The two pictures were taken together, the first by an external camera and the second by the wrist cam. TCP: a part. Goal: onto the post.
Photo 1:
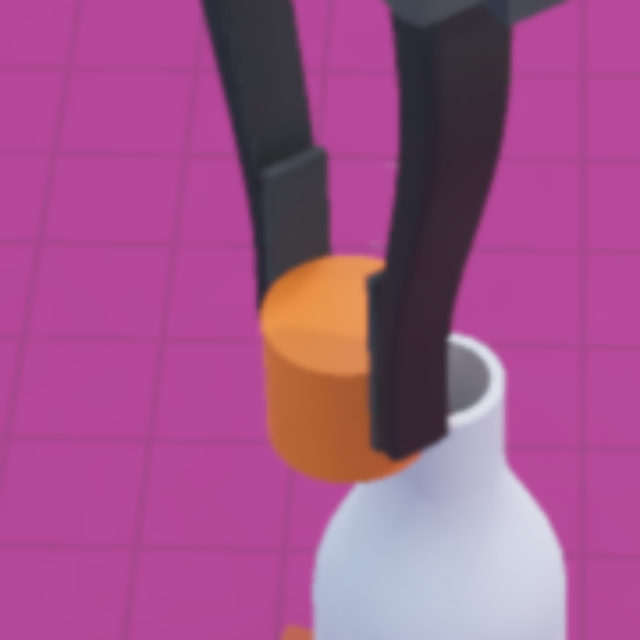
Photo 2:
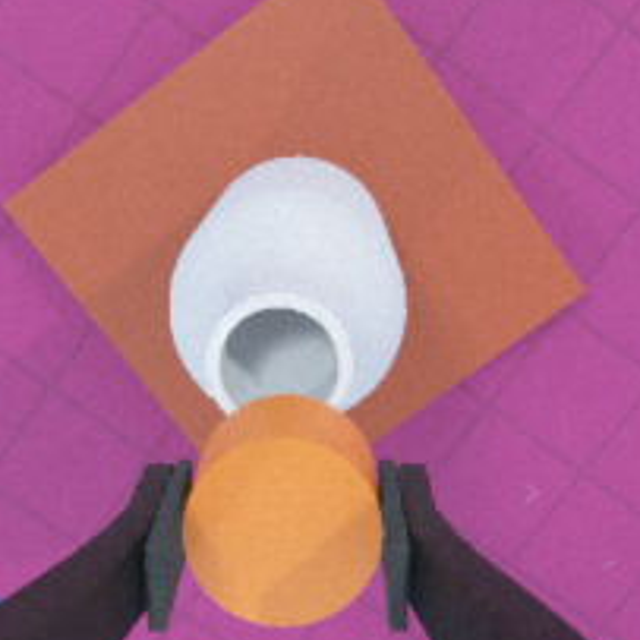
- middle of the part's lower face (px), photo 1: (350, 425)
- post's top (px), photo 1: (436, 378)
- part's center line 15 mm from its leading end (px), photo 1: (348, 350)
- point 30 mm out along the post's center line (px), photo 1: (434, 226)
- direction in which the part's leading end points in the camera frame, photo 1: [0.02, 0.77, 0.64]
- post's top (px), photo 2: (279, 366)
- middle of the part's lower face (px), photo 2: (287, 479)
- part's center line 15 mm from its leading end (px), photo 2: (284, 514)
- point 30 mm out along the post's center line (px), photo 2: (270, 424)
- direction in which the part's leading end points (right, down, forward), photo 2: [0.00, -0.25, 0.97]
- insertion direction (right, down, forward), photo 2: [0.00, -0.25, 0.97]
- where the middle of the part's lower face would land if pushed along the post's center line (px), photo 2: (287, 479)
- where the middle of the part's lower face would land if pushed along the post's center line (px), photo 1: (350, 425)
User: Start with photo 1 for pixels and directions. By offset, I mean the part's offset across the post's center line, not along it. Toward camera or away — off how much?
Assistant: 9.4 mm toward the camera.
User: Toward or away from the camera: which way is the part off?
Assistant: Toward the camera
